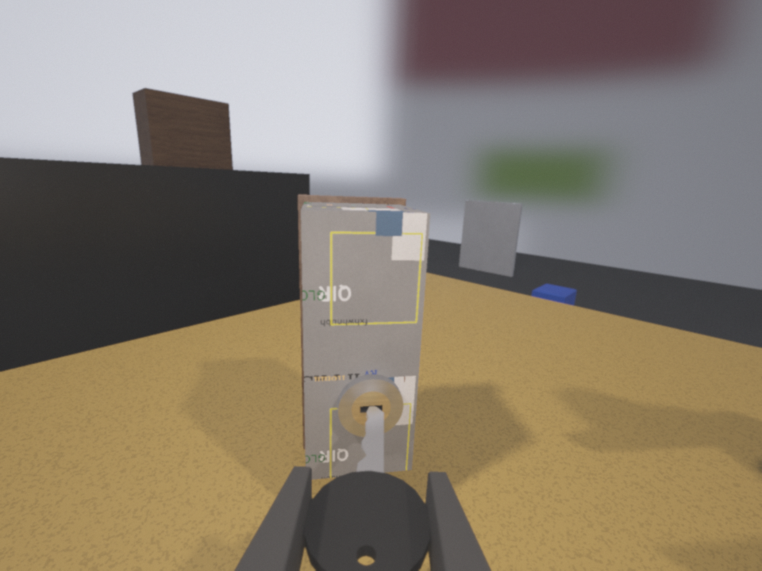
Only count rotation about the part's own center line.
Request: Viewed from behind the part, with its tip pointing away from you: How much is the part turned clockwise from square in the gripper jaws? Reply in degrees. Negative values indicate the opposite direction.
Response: 0
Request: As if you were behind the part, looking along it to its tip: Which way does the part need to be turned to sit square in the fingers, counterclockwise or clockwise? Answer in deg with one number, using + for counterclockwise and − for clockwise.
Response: 0
